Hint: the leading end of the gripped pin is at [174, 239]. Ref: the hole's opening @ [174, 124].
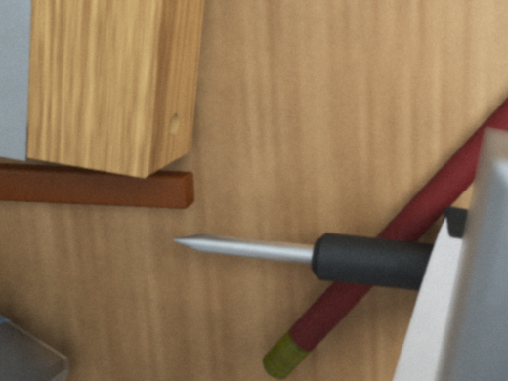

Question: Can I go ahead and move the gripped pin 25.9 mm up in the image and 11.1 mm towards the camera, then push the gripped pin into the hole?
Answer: Not yet. Swing the gripped pin's tail end 3° down in the image, pivoting on its leading end. Then make that move, and push it straight in.
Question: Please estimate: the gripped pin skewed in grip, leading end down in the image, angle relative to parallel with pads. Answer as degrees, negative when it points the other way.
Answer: 4
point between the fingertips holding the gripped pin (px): [451, 263]
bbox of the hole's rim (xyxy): [169, 113, 179, 135]
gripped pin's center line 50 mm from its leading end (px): [384, 262]
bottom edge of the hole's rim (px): [171, 135]
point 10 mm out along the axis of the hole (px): [218, 132]
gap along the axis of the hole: 1.8 mm
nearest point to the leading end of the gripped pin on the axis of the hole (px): [182, 126]
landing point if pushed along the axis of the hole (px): [166, 238]
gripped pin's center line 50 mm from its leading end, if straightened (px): [382, 275]
